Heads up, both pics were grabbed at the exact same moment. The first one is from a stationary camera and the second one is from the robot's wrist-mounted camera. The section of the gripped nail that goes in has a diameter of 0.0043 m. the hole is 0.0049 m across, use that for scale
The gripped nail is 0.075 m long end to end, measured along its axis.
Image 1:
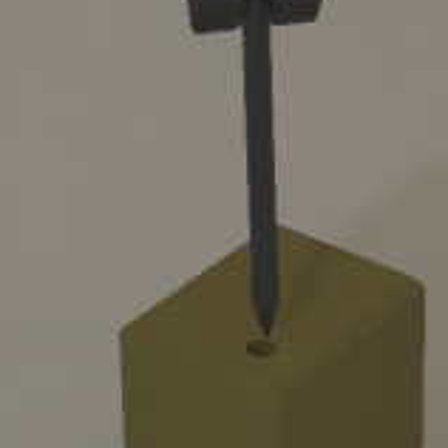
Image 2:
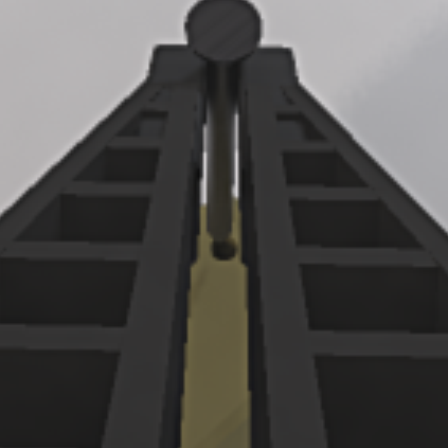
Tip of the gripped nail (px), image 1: (266, 336)
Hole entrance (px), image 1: (261, 348)
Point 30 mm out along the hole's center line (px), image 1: (258, 182)
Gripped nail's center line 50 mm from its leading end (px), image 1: (256, 38)
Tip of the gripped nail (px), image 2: (219, 241)
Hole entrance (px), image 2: (224, 248)
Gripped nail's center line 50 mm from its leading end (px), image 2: (221, 114)
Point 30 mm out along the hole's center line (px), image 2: (225, 161)
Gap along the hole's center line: 0.0021 m
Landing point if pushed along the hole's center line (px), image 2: (219, 247)
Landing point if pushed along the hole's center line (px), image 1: (267, 348)
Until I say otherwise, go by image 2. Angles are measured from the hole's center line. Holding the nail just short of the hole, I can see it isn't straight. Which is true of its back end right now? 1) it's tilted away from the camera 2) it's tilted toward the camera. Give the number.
2
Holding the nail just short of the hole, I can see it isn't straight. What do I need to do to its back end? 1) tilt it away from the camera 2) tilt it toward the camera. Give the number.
1
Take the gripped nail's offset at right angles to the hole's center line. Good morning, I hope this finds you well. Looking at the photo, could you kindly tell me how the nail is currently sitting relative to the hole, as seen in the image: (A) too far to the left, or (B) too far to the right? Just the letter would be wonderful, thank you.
A
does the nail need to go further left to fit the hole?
no
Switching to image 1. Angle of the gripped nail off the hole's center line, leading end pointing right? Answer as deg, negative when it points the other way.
1
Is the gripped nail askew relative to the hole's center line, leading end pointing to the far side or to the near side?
Near side
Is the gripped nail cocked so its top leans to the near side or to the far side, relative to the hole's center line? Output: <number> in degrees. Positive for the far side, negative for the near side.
6
